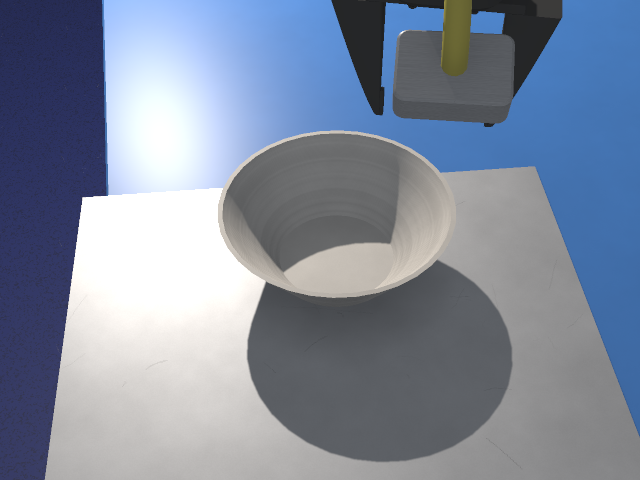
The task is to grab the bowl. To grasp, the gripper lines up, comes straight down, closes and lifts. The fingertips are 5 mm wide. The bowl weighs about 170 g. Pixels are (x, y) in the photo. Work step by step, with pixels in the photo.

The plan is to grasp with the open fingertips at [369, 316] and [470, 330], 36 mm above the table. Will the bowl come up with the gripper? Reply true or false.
Way in: a finger hits the bowl at [363, 294].
Answer: false
